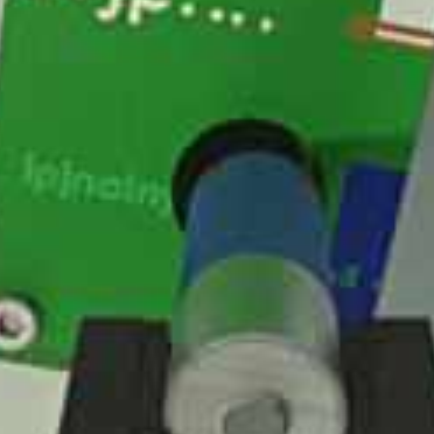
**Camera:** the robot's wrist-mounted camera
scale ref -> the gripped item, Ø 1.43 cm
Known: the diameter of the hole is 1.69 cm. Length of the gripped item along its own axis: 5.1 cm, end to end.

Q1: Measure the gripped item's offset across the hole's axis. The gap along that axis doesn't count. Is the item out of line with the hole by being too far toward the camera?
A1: No

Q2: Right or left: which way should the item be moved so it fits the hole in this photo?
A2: left

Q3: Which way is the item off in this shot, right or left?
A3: It's off to the right.
